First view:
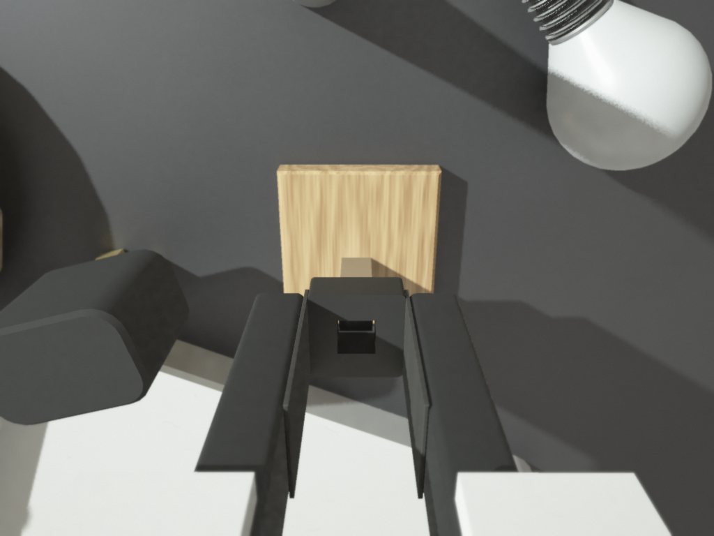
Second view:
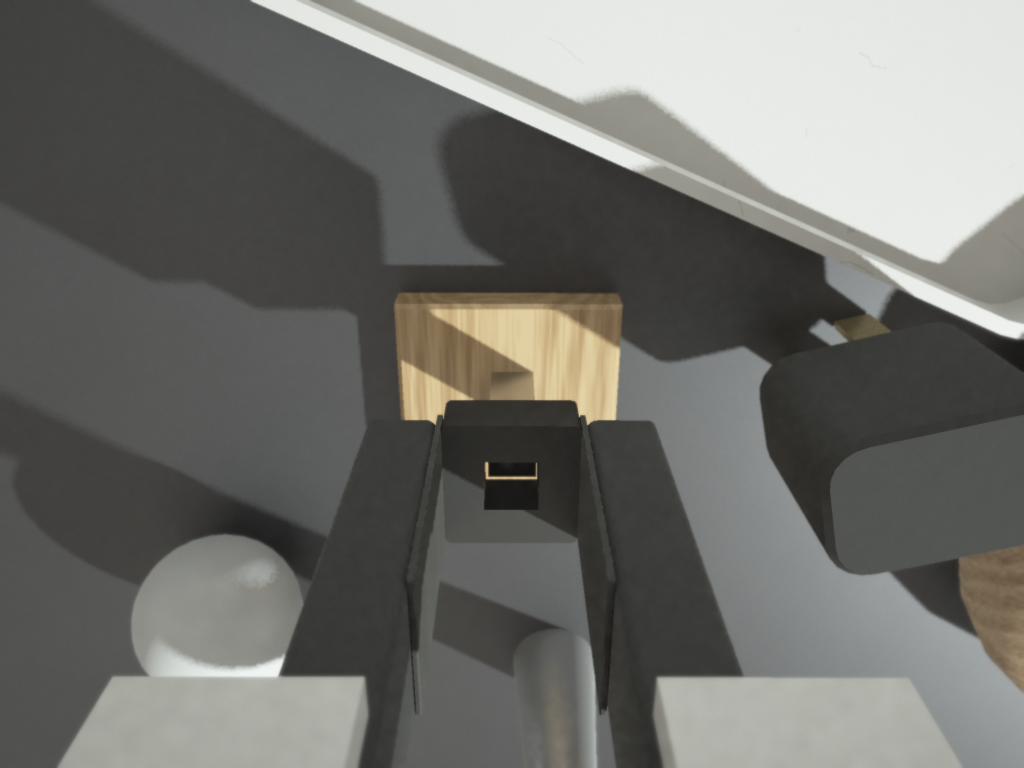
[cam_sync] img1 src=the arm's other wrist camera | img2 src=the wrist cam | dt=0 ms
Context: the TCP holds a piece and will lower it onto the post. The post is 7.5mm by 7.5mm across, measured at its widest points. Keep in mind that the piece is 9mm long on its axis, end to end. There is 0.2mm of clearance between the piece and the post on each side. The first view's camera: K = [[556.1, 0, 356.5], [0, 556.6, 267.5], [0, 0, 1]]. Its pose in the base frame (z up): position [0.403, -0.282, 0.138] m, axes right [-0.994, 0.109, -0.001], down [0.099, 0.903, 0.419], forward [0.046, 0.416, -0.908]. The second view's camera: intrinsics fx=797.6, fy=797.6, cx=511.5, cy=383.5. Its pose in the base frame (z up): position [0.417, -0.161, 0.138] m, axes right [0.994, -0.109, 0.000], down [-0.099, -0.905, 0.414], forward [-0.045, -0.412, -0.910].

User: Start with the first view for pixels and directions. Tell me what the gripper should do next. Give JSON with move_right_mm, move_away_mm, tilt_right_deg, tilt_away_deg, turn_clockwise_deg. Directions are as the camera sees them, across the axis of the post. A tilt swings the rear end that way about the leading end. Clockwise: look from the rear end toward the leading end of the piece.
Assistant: {"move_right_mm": -0.1, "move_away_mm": 0.0, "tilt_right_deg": 0, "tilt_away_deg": 0, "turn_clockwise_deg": 0}
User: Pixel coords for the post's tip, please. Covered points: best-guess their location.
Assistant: (355, 316)
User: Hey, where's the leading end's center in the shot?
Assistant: (356, 316)
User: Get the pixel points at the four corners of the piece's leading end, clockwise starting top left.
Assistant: (310, 276), (402, 276), (399, 354), (313, 354)
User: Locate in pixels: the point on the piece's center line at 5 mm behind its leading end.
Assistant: (356, 328)
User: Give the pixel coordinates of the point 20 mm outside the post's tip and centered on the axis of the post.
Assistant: (355, 369)
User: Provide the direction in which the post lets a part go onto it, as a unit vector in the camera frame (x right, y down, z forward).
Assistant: [0.00, -0.42, 0.91]
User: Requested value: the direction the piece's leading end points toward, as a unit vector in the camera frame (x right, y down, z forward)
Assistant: [0.00, -0.42, 0.91]
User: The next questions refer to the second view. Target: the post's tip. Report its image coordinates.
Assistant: (512, 456)
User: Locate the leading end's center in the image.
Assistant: (511, 456)
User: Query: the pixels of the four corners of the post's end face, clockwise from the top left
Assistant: (487, 434), (537, 434), (536, 477), (488, 477)
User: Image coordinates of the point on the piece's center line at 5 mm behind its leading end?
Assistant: (511, 473)
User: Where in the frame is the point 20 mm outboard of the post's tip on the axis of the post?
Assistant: (512, 532)
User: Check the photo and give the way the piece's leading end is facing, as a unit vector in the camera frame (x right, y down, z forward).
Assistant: [0.00, -0.42, 0.91]
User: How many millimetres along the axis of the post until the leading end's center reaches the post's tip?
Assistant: 0 mm
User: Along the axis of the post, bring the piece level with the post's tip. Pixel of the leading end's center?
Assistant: (511, 456)
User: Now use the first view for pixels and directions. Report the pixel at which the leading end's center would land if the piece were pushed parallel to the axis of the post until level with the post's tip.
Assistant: (356, 316)
